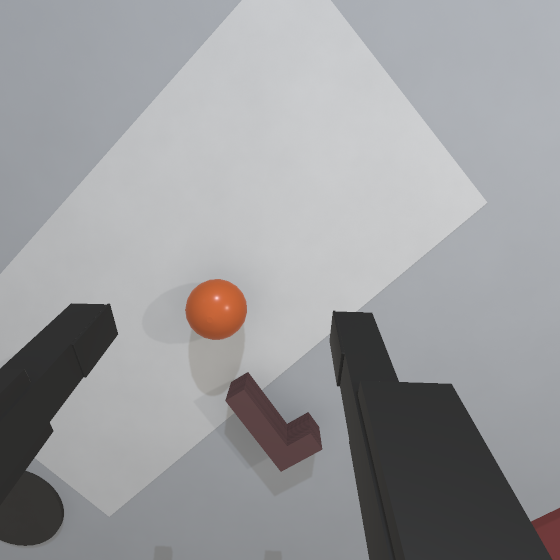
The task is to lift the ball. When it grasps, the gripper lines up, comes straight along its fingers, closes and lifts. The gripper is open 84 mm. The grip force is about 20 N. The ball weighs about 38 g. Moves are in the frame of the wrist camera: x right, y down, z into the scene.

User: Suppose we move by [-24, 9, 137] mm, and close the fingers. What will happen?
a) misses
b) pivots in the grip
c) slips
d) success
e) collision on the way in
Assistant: d

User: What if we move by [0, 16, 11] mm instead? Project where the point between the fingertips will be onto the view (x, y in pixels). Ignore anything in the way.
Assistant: [226, 356]

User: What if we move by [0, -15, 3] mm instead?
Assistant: [223, 283]

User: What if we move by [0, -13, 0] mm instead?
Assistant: [222, 288]

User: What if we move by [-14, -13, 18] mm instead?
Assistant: [198, 286]

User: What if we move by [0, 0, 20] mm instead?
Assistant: [230, 316]

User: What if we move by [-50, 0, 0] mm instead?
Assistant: [93, 322]

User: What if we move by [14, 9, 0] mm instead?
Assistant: [257, 345]
